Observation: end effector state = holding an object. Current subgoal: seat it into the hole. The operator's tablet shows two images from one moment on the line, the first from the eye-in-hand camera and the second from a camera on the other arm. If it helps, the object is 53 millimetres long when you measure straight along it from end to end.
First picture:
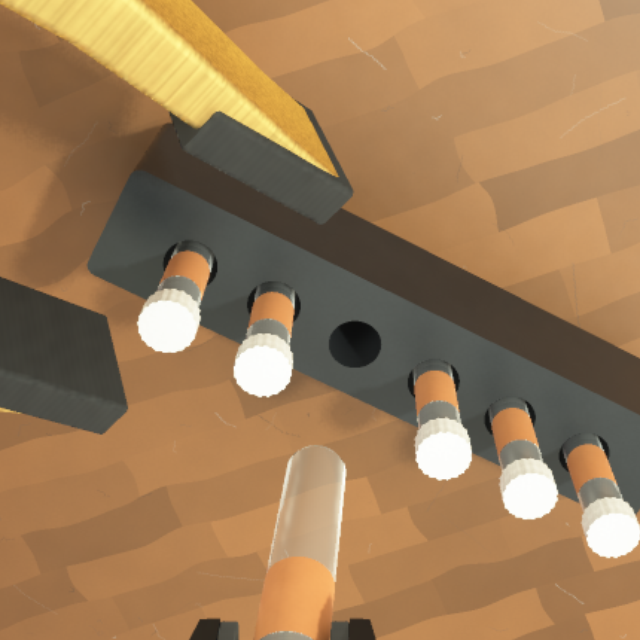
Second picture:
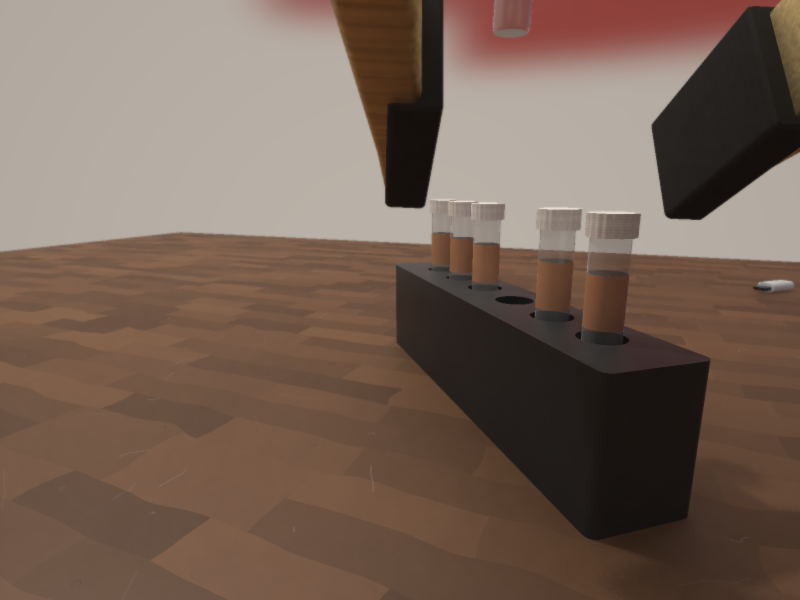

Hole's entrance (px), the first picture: (354, 344)
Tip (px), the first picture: (316, 468)
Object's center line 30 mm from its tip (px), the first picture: (296, 607)
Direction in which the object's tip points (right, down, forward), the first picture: [0.05, -0.35, 0.94]
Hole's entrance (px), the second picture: (514, 300)
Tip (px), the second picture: (510, 33)
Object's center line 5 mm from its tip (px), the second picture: (512, 11)
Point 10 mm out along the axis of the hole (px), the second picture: (515, 269)
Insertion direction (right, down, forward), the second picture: [0.00, 0.97, 0.23]
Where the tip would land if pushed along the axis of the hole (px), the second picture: (498, 313)
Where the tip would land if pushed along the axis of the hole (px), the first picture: (328, 274)

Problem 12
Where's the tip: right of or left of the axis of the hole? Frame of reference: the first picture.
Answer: Left

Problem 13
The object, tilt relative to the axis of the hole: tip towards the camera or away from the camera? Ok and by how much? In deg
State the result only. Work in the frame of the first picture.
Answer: 0°

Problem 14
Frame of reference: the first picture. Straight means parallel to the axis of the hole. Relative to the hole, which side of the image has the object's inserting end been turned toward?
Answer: Right

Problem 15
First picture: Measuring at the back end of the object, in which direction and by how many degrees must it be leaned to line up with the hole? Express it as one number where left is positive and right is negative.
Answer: -3°

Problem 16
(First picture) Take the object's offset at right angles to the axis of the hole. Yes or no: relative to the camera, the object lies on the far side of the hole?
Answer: No

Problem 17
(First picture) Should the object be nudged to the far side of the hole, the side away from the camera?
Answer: Yes
